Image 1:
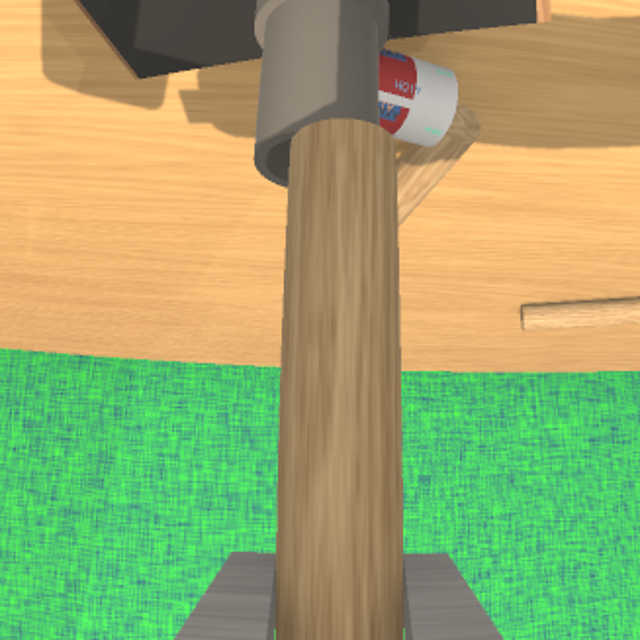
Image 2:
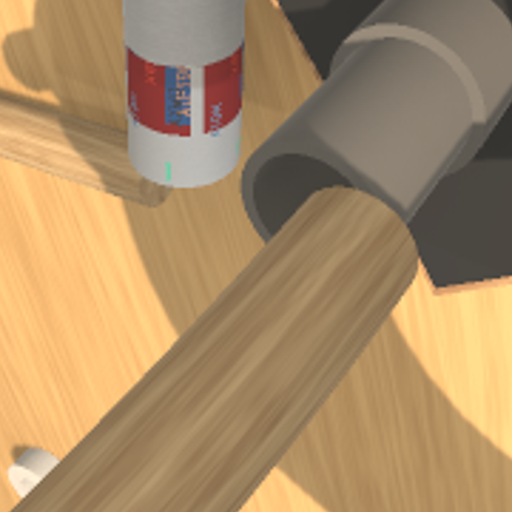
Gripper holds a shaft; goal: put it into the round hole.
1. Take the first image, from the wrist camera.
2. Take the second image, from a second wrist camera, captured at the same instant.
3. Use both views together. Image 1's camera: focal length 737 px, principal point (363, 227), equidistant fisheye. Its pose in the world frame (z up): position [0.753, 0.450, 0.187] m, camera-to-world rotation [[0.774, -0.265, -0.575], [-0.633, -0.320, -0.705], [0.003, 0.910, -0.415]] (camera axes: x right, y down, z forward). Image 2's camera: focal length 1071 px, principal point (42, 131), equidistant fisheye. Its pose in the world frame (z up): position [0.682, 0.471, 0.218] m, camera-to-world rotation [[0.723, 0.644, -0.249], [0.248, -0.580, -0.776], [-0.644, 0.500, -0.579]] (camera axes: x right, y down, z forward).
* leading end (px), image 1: (343, 147)
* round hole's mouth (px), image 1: (316, 163)
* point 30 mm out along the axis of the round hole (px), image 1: (312, 342)
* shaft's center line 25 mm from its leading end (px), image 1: (341, 299)
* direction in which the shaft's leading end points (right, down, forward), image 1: [0.00, -0.91, 0.42]
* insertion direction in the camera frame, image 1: [0.00, -0.91, 0.42]
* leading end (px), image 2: (357, 244)
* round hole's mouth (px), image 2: (311, 212)
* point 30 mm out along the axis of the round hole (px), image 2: (171, 367)
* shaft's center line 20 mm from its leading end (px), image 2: (272, 347)
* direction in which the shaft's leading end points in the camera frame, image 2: [0.64, -0.50, 0.58]
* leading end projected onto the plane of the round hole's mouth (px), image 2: (357, 243)
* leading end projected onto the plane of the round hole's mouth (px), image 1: (343, 146)
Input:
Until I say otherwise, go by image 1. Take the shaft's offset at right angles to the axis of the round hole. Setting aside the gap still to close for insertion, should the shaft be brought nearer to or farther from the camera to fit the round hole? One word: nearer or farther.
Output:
farther
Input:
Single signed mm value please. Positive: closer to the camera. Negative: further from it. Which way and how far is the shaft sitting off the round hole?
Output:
5.6
